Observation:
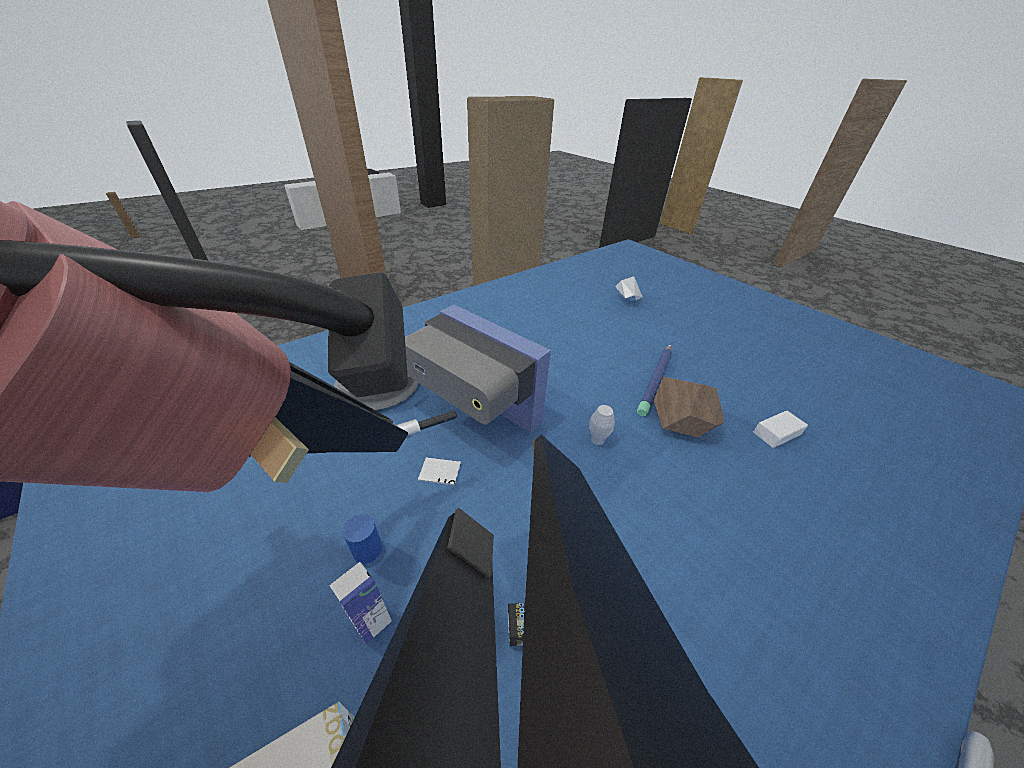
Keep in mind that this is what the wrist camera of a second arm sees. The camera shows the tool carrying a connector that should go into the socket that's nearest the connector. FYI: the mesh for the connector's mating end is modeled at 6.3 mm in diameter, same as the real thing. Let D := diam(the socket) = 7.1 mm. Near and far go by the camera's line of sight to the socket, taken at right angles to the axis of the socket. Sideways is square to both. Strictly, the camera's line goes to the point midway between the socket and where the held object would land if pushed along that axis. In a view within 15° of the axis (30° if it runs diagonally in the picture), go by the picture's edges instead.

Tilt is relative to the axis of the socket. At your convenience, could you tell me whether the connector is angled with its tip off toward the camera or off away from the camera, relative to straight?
Toward
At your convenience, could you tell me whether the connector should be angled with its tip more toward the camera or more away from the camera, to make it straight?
Away
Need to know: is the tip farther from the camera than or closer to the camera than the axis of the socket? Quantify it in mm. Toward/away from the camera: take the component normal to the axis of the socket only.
Closer, 6.4 mm
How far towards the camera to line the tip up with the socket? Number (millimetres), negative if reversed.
-6.4
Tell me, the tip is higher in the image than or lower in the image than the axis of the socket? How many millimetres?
Higher, 3.8 mm
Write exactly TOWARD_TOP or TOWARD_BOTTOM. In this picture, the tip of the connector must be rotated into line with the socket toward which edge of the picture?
TOWARD_TOP
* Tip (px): [455, 414]
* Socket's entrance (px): [477, 404]
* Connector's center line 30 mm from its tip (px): [417, 426]
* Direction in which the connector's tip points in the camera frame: [0.82, -0.26, 0.51]
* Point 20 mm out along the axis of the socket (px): [459, 417]
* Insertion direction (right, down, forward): [0.63, -0.48, 0.61]
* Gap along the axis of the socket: 24.2 mm
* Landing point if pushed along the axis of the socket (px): [477, 397]
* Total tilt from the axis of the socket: 18°
